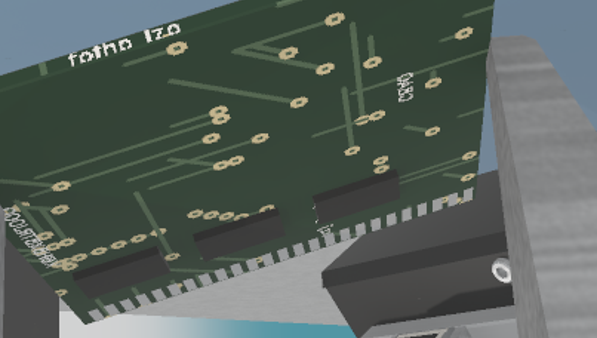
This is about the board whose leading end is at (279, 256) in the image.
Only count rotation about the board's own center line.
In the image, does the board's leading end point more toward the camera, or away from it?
Away
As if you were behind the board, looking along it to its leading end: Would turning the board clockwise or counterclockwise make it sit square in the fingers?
Clockwise
